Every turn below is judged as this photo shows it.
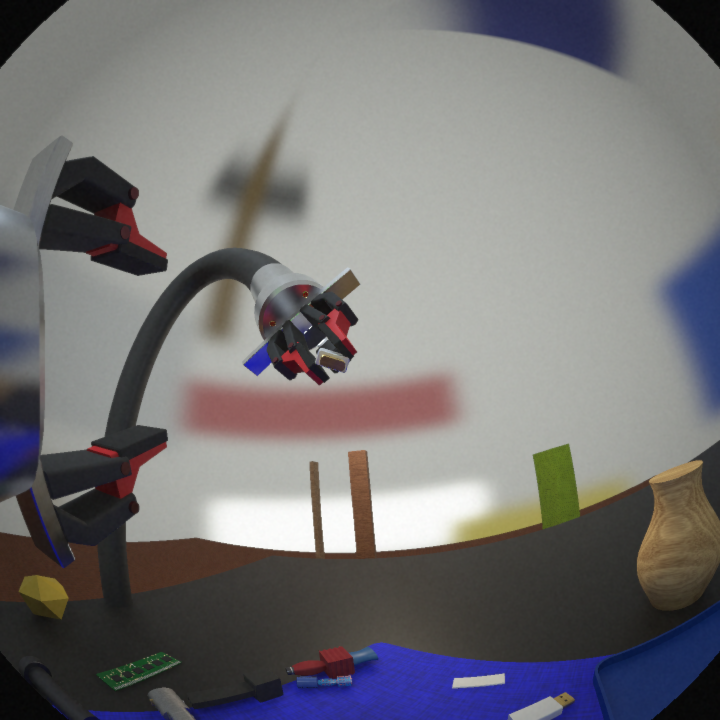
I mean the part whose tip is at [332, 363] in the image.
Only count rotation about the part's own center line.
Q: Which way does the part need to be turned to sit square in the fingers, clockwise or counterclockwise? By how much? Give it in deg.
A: clockwise, 31°
